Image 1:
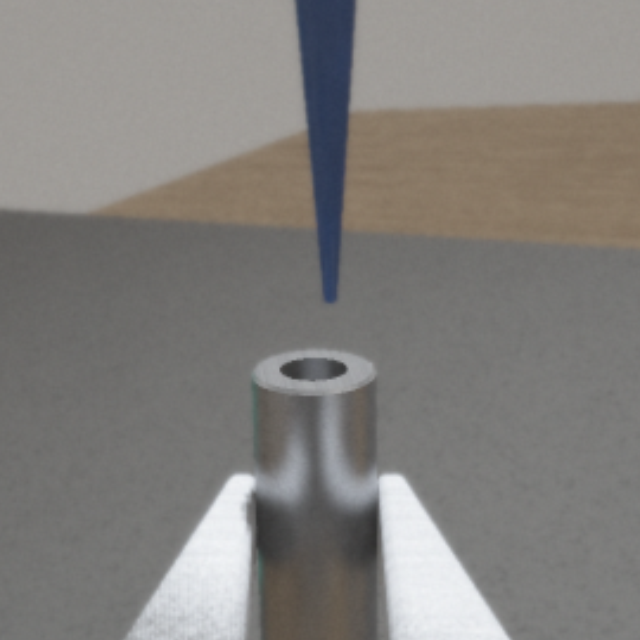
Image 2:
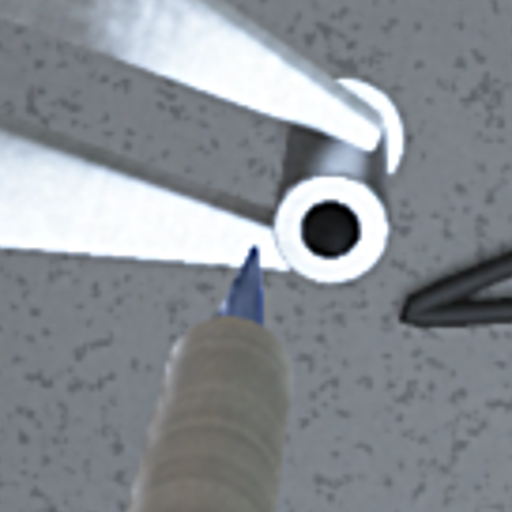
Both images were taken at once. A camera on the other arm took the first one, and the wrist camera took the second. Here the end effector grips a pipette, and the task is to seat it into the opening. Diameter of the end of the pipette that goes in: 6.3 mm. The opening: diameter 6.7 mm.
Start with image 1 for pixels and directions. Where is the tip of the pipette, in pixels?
(330, 301)
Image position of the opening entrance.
(313, 369)
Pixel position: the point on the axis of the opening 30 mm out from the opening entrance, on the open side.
(307, 61)
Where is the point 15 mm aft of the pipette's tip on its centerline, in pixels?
(327, 137)
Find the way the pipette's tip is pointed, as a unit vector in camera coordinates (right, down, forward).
[0.02, 0.96, 0.29]
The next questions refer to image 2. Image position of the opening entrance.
(330, 229)
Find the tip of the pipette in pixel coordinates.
(254, 250)
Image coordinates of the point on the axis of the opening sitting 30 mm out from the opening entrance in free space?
(321, 329)
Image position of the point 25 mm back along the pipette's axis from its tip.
(236, 338)
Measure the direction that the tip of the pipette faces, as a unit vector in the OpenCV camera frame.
[0.09, -0.35, 0.93]
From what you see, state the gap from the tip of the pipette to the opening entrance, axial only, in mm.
9 mm
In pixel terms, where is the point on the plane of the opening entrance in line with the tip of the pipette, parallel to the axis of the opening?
(259, 223)
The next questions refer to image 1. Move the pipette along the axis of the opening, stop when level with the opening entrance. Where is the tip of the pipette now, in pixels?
(331, 395)
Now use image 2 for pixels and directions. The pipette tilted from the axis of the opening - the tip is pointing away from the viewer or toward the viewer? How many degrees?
0°
